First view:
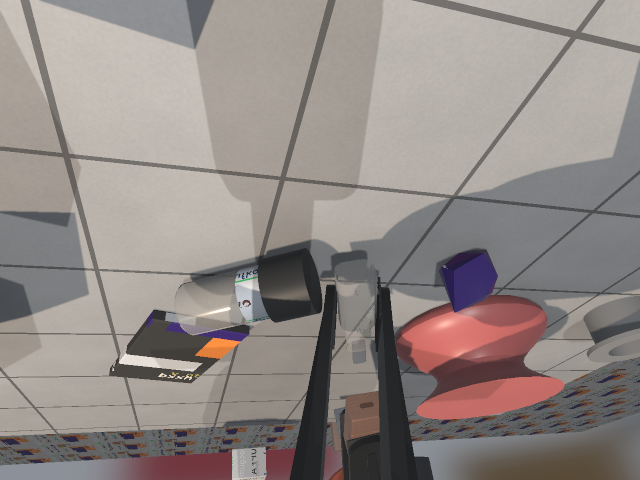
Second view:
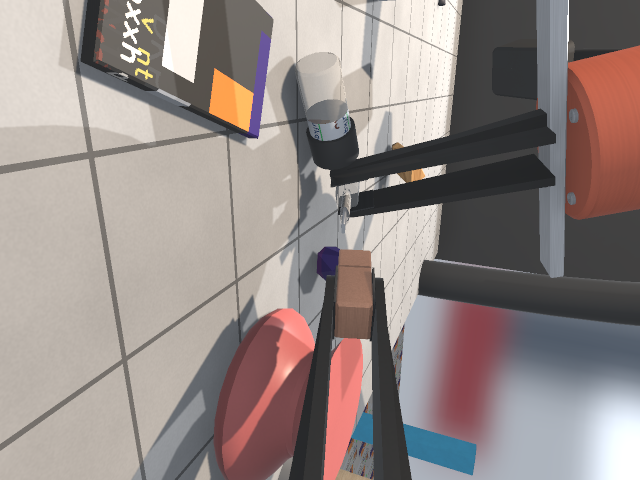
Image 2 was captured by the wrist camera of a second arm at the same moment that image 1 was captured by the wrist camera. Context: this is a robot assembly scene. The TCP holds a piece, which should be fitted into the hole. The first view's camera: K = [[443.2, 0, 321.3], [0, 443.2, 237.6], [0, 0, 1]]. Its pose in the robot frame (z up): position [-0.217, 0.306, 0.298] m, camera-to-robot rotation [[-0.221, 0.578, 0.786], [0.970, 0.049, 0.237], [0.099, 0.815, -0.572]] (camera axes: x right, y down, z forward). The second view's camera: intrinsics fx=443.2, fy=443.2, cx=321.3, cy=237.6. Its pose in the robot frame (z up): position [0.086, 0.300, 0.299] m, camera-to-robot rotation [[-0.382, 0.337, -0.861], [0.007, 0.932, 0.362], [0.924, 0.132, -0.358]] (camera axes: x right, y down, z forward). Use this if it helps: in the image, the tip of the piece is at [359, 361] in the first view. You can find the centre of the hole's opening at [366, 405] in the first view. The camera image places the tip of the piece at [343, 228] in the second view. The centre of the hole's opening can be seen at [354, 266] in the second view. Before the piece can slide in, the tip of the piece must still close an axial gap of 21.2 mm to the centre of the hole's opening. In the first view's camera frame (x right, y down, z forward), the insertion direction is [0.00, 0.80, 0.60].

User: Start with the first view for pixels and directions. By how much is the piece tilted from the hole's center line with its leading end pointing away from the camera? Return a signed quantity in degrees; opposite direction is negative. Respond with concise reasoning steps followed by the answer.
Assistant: Leading end at [359, 361]
30 mm back along its center line: [356, 306]
If it were straight, that would be at [364, 302]
The difference has a component of 4.5 px nearer to the camera
At about 2.23 px/mm, that's 4.5 / 2.23 = 2.0 mm
Its tail end leans asin(2.0 / 30) = 4° that way, so its leading end points further from the camera
Answer: 4
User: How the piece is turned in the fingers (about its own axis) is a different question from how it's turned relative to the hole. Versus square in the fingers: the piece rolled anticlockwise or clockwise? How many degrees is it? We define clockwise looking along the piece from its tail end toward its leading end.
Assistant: 13 degrees anticlockwise
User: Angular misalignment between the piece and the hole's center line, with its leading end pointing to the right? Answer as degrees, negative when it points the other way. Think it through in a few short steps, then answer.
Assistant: Leading end at [359, 361]
30 mm back along its center line: [356, 306]
If it were straight, that would be at [364, 302]
The difference has a component of 6.8 px to the left
At about 3.14 px/mm, that's 6.8 / 3.14 = 2.2 mm
Its tail end leans asin(2.2 / 30) = 4° that way, so its leading end points to the right
Answer: 4
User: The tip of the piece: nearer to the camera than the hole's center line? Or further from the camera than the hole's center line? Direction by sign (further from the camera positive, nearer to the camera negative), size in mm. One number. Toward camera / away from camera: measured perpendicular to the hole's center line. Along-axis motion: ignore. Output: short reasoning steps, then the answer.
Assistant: The first view: leading end at [359, 361], hole at [366, 405]
The second view: leading end at [343, 228], hole at [354, 266]
Let g be the gap along the axis, d the offset away from the first view's camera, and s the offset to the right in the first view
s ≈ -4.1 mm
In the first view it looks 14.3 mm out along the axis: 0.54 g + 0.84 d + 0.02 s = 14.3
In the second view it looks 14.6 mm out along the axis: 0.58 g - 0.25 d - 0.78 s = 14.6
Solving: g = 21.2 mm, d = 3.5 mm
Answer: 3.5
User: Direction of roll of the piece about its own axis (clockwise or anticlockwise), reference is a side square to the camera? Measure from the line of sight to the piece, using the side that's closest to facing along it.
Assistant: Anticlockwise
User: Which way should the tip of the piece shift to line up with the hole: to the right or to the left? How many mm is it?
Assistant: 4.1 mm right
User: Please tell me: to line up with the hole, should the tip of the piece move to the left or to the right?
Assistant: Right
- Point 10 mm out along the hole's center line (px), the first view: [368, 389]
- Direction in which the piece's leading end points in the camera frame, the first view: [0.08, 0.76, 0.64]
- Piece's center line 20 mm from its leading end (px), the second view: [346, 201]
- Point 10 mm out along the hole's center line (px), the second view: [354, 250]
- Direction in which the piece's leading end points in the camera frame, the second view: [-0.11, 0.60, -0.79]
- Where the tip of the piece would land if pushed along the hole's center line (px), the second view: [341, 259]
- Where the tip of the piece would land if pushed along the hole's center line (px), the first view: [356, 396]
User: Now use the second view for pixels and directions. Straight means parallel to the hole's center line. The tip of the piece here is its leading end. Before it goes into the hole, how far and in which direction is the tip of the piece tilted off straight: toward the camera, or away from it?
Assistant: 5° away from the camera
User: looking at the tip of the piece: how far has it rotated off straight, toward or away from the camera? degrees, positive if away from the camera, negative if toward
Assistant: +5°
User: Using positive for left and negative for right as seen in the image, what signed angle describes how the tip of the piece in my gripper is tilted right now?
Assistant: 2°
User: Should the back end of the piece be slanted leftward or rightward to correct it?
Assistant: It should be slanted leftward.
